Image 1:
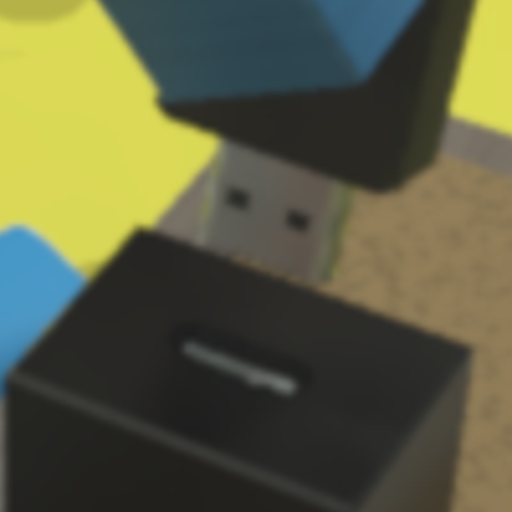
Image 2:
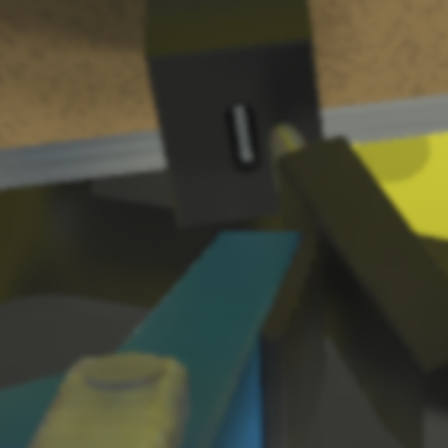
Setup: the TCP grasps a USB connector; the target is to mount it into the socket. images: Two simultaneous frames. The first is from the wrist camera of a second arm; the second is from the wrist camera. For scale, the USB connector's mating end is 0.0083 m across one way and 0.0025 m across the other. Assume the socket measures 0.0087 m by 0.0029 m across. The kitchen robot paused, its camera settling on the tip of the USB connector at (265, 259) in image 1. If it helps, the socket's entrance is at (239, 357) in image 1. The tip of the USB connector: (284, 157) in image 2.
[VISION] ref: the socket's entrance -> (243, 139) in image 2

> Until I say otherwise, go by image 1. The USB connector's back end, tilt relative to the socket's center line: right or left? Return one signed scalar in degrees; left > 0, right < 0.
-8

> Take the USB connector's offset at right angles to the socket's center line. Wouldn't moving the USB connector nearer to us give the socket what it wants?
Yes

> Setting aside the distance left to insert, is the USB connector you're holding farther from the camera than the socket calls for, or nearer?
Farther

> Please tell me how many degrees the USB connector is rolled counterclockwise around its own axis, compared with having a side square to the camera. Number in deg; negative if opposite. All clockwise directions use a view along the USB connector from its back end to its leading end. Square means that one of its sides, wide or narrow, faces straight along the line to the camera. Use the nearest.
-21

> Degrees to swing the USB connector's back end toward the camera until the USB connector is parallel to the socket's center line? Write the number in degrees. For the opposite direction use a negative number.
18

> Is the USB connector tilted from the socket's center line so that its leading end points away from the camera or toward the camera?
toward
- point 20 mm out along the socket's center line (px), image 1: (260, 63)
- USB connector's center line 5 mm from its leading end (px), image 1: (284, 175)
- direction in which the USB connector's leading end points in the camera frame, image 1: [-0.16, 0.90, 0.41]
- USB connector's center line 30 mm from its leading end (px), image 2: (430, 375)
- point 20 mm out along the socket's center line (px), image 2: (252, 289)
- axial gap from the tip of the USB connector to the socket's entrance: 4.1 mm
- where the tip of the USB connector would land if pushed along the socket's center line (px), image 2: (281, 129)
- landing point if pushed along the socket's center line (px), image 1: (260, 315)

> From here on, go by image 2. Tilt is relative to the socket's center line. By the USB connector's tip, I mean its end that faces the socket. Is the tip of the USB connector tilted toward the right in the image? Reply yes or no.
no

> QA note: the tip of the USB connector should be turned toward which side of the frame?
Right
